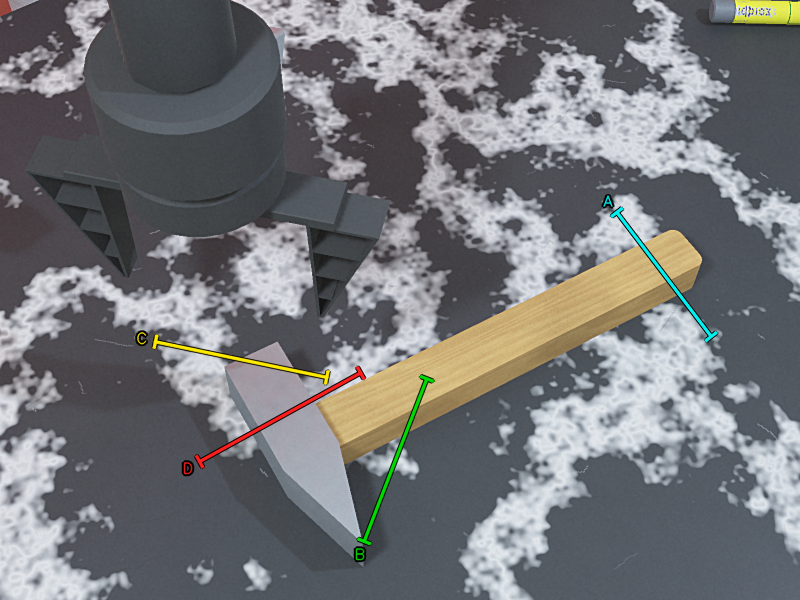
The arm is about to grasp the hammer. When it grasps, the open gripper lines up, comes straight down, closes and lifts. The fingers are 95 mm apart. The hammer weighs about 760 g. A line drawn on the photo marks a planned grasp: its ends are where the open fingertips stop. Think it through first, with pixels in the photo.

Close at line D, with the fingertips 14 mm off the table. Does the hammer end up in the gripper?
Open fingertips: [199, 461] and [360, 372]
Way in: clear.
The fingers overlap it by 16 mm from their tips.
Width at the pads: 30 mm
Once gripped, the pads press on it head-on.
Weight: about 760 g
Center of mass: [321, 428], 22 mm horizontally from the middle of where it's gripped
The pads can hold that.
Answer: Yes.
